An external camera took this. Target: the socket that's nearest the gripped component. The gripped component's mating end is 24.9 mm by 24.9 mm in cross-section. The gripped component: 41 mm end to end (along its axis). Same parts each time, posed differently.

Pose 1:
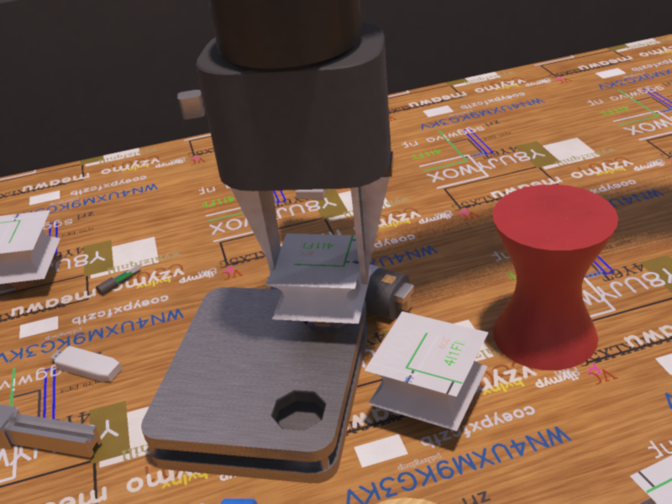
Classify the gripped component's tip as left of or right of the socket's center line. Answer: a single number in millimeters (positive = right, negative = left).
-0.2
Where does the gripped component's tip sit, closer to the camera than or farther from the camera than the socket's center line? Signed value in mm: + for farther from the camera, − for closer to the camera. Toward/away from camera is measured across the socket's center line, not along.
-0.1
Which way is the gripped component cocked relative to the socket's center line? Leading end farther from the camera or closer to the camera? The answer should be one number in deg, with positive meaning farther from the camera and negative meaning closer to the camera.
0

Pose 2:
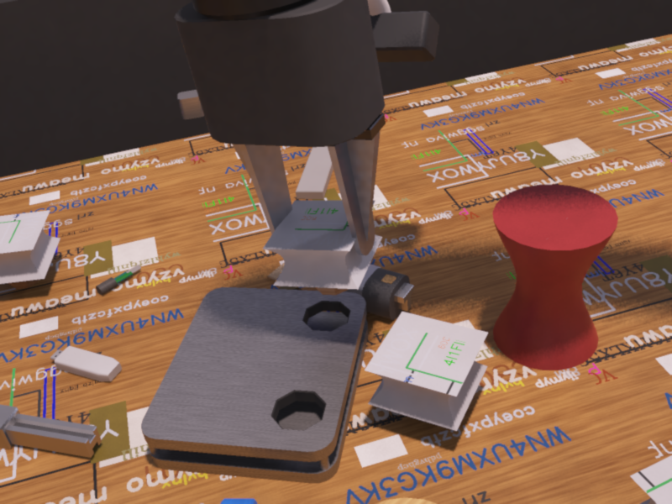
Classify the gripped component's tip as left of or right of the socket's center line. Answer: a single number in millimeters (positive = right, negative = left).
6.9
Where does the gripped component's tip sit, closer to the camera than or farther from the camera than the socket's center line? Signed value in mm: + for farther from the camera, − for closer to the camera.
-1.5
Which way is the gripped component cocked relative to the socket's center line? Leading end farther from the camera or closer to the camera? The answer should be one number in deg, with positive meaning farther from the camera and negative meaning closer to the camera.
-2

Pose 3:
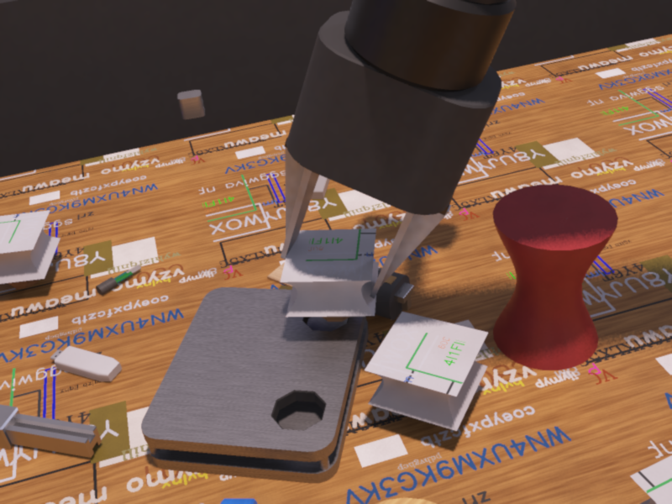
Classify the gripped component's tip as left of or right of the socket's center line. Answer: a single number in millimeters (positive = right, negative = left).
6.3
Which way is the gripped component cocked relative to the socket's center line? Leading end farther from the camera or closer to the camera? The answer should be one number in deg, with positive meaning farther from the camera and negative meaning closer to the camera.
0
